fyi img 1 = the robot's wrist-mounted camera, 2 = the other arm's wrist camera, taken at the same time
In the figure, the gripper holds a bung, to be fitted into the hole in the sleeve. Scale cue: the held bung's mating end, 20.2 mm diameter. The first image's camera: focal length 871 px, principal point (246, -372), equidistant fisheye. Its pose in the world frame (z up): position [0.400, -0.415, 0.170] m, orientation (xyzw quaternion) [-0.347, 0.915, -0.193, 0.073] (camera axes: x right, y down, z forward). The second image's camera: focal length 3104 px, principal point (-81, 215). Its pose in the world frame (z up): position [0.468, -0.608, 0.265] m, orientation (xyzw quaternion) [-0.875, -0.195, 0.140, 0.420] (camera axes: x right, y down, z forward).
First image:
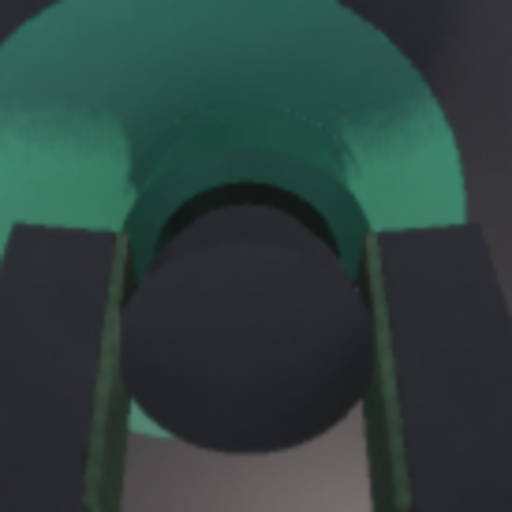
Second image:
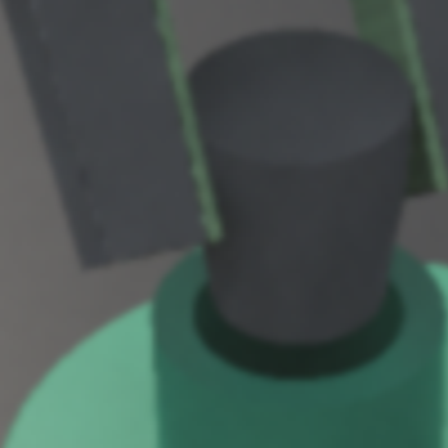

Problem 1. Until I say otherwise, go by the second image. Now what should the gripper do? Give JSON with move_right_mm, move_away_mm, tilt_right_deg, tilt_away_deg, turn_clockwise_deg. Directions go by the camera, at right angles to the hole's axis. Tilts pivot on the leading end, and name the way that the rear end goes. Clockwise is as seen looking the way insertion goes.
{"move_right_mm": 0.0, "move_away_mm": 0.1, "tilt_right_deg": 0, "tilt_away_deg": 0, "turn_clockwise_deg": 0}
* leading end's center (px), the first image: (246, 273)
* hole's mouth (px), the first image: (246, 266)
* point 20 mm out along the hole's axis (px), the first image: (246, 329)
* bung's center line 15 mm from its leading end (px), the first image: (246, 321)
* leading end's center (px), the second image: (298, 288)
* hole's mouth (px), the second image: (298, 311)
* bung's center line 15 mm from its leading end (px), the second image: (296, 163)
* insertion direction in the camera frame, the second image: [0.08, 0.79, 0.61]
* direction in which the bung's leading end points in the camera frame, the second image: [0.08, 0.79, 0.61]
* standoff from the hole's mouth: 3.0 mm
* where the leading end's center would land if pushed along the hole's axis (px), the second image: (298, 312)
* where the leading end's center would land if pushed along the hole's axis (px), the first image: (246, 265)
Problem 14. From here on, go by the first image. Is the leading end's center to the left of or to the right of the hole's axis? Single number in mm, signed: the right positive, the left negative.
0.0
